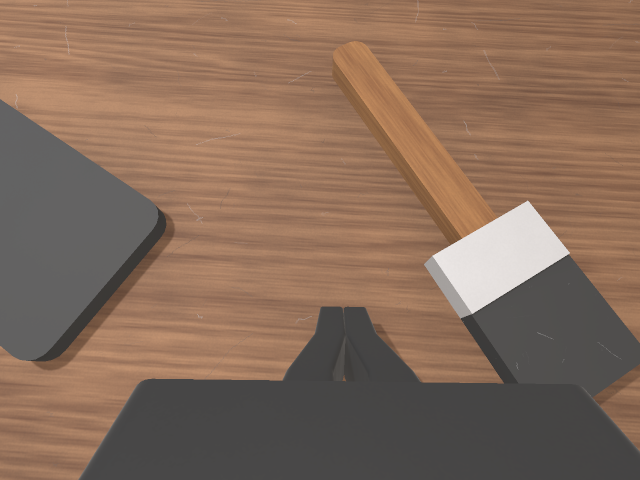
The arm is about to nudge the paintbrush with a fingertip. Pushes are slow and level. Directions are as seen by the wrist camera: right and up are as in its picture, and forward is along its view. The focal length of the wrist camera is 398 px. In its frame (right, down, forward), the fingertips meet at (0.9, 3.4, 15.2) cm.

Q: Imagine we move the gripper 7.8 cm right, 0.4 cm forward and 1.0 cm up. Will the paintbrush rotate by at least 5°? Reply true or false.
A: true
